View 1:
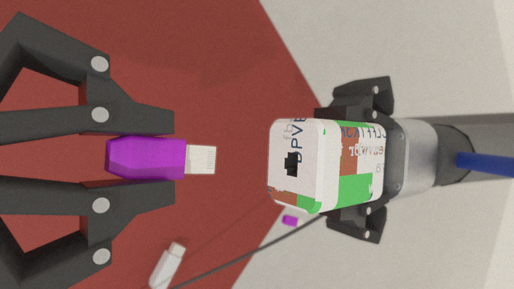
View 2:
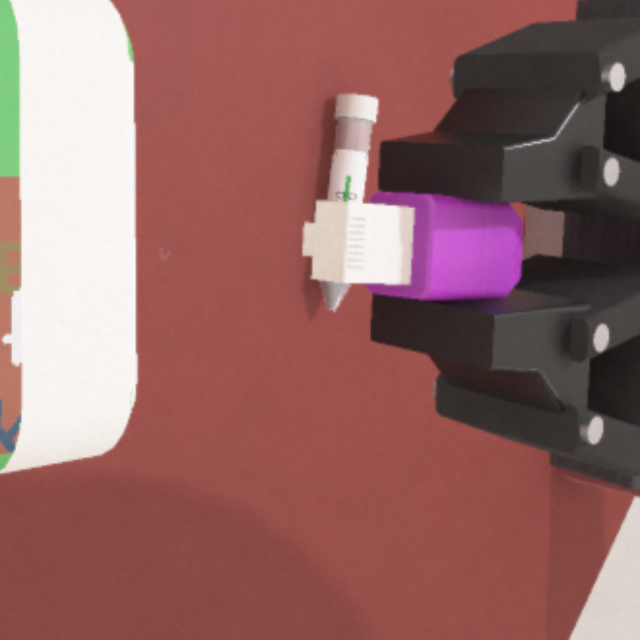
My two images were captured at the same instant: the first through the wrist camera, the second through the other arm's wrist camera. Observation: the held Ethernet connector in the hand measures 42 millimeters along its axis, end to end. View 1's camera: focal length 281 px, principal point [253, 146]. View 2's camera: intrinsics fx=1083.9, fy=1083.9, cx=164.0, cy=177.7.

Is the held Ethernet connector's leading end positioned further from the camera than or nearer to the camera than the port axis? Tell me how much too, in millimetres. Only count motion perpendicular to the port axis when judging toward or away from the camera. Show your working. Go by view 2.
View 2: tip at [329, 241], port at [48, 219]
View 1: tip at [211, 159], port at [292, 164]
Let g be the gap along the axis, d the offset away from view 2's camera, and s the offset downward in view 2
s ≈ 4.1 mm
In view 2 it looks 40.5 mm out along the axis: 0.85 g - 0.53 d + 0.01 s = 40.5
In view 1 it looks 35.1 mm out along the axis: 0.71 g + 0.69 d - 0.15 s = 35.1
Solving: g = 48.7 mm, d = 1.7 mm
Final answer: Further, 1.7 mm
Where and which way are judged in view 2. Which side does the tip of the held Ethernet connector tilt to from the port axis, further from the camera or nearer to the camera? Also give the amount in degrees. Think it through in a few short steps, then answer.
Tip at [329, 241]
30 mm back along its center line: [456, 247]
If it were straight, that would be at [457, 235]
The difference has a component of 0.8 px further from the camera
At about 5.08 px/mm, that's 0.8 / 5.08 = 0.2 mm
Its rear end leans asin(0.2 / 30) = 0° that way
Final answer: 0°
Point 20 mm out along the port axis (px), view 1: [263, 166]
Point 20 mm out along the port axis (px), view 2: [181, 215]
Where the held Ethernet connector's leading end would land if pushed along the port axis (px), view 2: [42, 254]
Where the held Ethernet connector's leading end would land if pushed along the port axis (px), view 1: [290, 156]
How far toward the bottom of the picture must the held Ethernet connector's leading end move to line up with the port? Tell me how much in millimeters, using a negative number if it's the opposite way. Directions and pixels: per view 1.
4.4
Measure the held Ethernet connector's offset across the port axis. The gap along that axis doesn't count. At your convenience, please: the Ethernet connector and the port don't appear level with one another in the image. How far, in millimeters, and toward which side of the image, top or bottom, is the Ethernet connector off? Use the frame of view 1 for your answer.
Toward the top, 4.4 mm
